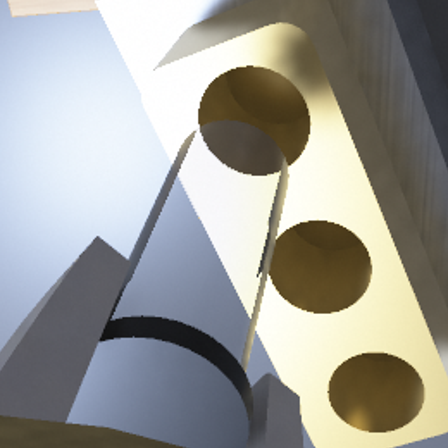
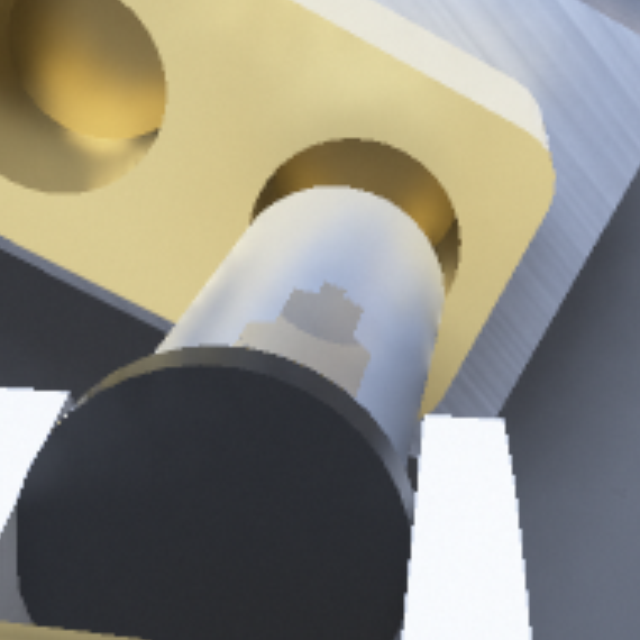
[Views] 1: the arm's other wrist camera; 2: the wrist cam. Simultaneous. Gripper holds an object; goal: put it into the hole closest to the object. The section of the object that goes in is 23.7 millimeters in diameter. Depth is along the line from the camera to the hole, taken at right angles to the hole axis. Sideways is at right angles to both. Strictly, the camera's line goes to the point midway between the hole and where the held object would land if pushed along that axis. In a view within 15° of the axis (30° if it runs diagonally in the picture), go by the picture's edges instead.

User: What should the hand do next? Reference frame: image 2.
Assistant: Tilt the object's tail end 3° right, pivoting on its leading end. Move the object 1 mm down in the image. Then push it straight in.
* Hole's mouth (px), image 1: [254, 122]
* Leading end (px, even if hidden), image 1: [233, 172]
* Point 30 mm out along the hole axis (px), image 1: [232, 171]
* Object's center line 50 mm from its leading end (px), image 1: [190, 298]
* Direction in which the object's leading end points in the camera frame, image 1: [0.03, -0.58, 0.82]
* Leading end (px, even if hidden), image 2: [337, 291]
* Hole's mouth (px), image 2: [354, 243]
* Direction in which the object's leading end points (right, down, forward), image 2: [-0.03, -0.33, 0.94]
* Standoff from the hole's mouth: 28 mm
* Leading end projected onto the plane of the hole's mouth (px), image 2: [350, 234]
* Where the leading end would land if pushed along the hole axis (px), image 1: [253, 127]
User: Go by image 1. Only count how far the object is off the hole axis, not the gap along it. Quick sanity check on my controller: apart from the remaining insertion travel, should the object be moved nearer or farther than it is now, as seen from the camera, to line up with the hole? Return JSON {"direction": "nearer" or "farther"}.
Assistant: {"direction": "nearer"}
